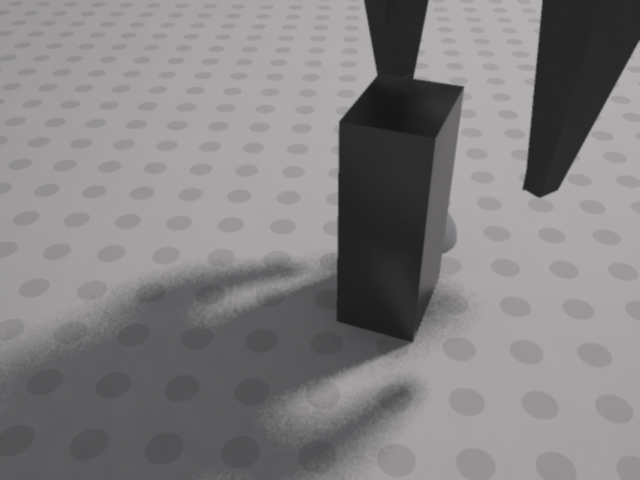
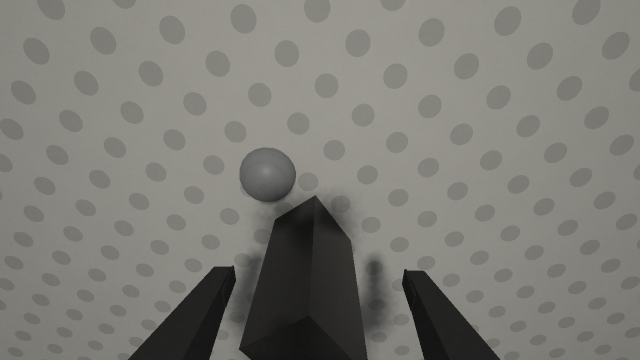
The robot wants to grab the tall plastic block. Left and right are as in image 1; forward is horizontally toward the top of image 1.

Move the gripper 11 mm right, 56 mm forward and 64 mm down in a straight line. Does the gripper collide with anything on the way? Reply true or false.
false
